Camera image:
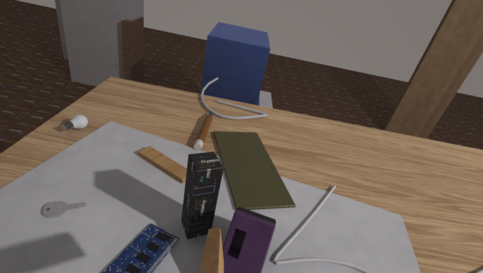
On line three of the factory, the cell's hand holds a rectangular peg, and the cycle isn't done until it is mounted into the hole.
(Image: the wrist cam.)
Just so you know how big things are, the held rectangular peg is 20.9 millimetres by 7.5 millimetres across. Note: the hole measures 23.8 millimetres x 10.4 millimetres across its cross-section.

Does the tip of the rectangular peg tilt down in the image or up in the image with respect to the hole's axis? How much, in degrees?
6 degrees up
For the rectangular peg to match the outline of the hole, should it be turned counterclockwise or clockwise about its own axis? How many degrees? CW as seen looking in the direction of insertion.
25 degrees clockwise
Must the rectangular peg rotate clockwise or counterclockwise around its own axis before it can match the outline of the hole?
clockwise
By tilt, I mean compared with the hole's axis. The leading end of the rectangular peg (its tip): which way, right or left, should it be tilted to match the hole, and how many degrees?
Right, 9°
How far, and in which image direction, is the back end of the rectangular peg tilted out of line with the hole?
9° to the right
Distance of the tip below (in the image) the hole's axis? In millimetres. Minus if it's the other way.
-11.5
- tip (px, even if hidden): (216, 244)
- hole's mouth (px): (236, 243)
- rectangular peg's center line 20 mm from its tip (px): (215, 255)
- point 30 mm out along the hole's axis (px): (232, 250)
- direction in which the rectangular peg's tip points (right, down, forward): [-0.07, 0.09, 0.99]
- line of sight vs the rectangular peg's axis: 17 degrees
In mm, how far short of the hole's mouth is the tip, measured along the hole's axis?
Can't tell exactly when looking along the axis: probably 53 to 80 mm. A look from the side would help.
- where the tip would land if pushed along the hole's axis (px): (229, 229)
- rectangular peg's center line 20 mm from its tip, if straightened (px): (209, 251)
